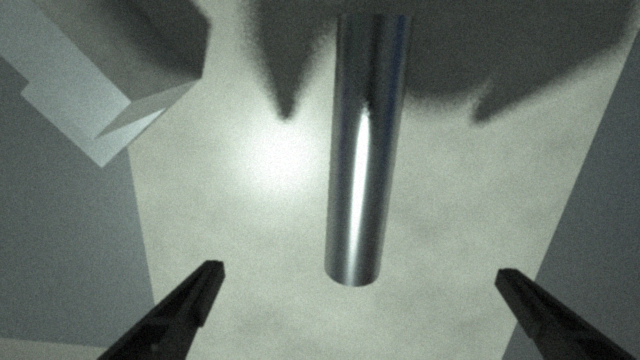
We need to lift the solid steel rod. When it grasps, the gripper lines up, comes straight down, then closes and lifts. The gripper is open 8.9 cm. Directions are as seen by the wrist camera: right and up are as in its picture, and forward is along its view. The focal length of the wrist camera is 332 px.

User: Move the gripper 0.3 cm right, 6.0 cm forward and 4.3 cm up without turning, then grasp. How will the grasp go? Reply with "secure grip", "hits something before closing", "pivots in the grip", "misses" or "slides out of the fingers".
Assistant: secure grip

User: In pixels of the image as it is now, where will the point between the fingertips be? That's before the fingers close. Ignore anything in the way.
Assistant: (350, 156)

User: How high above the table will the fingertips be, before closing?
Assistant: 1.5 cm

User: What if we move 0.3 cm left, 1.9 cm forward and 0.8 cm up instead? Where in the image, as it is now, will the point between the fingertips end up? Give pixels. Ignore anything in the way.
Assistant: (345, 237)

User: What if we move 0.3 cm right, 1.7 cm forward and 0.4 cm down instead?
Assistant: (360, 269)

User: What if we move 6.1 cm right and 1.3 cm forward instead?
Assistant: (520, 262)

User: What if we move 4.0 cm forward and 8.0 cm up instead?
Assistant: (348, 70)

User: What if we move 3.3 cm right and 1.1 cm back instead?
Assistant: (474, 281)

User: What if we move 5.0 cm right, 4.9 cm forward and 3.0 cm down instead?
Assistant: (452, 305)
